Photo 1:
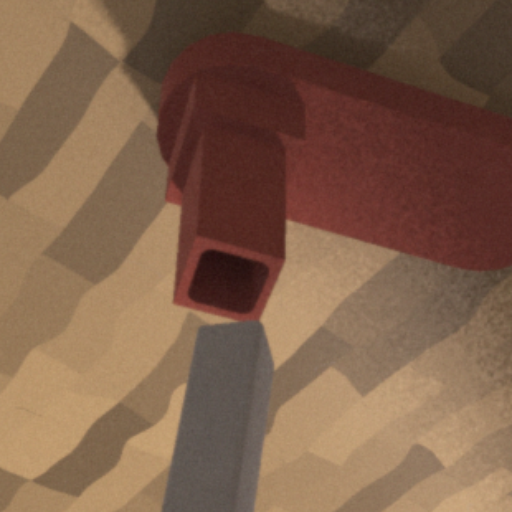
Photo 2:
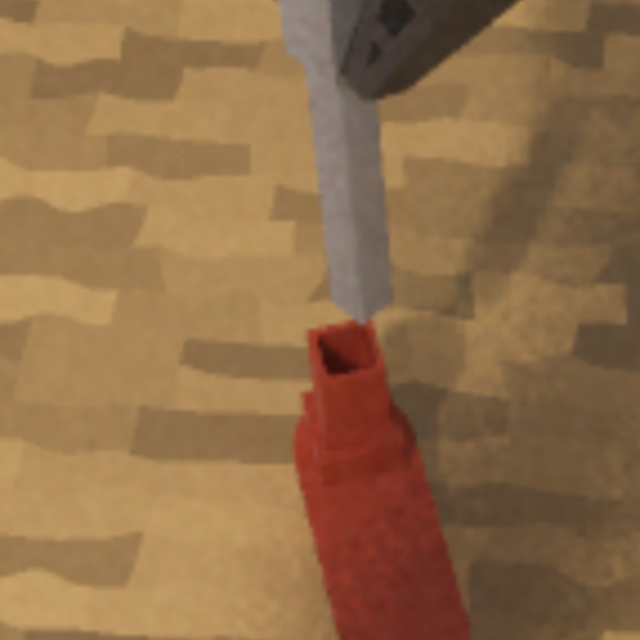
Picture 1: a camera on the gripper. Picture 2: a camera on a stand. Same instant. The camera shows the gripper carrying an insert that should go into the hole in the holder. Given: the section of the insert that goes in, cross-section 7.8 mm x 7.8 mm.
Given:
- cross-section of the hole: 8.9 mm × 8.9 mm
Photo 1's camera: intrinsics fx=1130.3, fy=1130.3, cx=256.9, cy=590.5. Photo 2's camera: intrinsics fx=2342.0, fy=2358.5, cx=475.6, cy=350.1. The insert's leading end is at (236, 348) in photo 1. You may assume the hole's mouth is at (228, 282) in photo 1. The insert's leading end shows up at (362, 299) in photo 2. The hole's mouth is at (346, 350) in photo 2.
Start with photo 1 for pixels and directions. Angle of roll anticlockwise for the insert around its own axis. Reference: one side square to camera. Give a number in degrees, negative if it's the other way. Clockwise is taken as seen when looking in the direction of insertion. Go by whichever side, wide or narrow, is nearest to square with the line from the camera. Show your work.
Across its leading end, its midline runs from (204, 351) to (269, 345)
Square to the camera, that would run from (203, 342) to (269, 354)
So it's rolled about 21° anticlockwise
Answer: 21
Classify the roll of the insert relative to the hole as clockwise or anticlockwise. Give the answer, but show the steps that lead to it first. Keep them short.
Across its leading end, its midline runs from (204, 351) to (269, 345)
Matched to the hole, that would run from (204, 338) to (268, 358)
So it's rolled about 31° anticlockwise
Answer: anticlockwise
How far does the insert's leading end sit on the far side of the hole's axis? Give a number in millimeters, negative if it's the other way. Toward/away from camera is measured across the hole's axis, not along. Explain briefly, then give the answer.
Photo 1: leading end at (236, 348), hole at (228, 282)
Photo 2: leading end at (362, 299), hole at (346, 350)
Let g be the gap along the axis, d the offset away from photo 1's camera, and s the offset to the right in photo 1
s ≈ 1.4 mm
In photo 1 it looks 7.3 mm out along the axis: 0.66 g + 0.75 d - 0.01 s = 7.3
In photo 2 it looks 8.0 mm out along the axis: 0.54 g - 0.34 d - 0.77 s = 8.0
Solving: g = 14.8 mm, d = -3.2 mm
Answer: -3.2
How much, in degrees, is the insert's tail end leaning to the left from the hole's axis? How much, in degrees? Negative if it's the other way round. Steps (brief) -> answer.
Leading end at (236, 348)
20 mm back along its center line: (214, 478)
If it were straight, that would be at (230, 483)
The difference has a component of 16.8 px to the left
At about 9.48 px/mm, that's 16.8 / 9.48 = 1.8 mm
Its tail end leans asin(1.8 / 20) = 5° that way, so its leading end points to the right
Answer: 5
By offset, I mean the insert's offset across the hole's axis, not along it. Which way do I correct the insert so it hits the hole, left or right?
left
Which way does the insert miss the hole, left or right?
right
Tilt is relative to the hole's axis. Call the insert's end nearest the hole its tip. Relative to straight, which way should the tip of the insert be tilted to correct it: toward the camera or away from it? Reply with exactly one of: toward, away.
toward
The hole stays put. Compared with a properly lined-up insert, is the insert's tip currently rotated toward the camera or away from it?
The tip is rotated 2° away from the camera.
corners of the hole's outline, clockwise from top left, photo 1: (203, 246), (272, 265), (250, 316), (184, 299)
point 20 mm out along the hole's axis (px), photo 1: (222, 400)
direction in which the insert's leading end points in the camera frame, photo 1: [0.11, -0.81, 0.58]
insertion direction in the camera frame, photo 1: [0.02, -0.83, 0.55]
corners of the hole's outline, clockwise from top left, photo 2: (314, 334), (365, 323), (378, 366), (326, 377)
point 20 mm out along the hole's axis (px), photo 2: (339, 282)
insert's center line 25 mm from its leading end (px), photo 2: (352, 196)
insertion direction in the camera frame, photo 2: [0.00, 0.54, 0.84]
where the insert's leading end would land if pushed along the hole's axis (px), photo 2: (366, 348)
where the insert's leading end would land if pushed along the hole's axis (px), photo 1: (239, 263)
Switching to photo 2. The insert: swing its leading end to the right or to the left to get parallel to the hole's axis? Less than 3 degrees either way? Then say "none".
none
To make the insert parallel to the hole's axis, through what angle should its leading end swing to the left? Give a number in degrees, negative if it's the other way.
1
